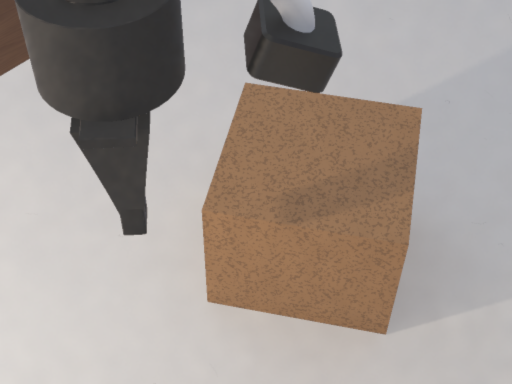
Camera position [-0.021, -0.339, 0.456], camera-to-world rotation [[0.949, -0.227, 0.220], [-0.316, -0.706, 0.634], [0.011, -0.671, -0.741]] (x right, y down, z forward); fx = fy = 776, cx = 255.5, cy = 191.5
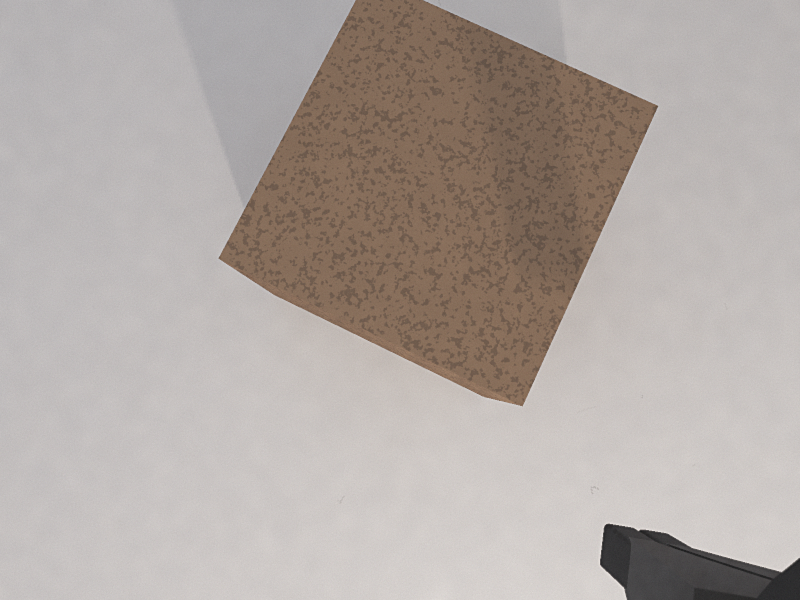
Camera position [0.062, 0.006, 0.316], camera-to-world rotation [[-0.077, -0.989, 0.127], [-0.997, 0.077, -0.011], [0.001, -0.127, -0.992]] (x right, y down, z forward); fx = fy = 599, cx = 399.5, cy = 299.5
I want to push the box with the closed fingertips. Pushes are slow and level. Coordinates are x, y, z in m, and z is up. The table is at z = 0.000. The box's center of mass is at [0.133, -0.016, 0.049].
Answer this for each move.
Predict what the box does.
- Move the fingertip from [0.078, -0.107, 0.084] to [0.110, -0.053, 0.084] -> It slides along with almost no turn.
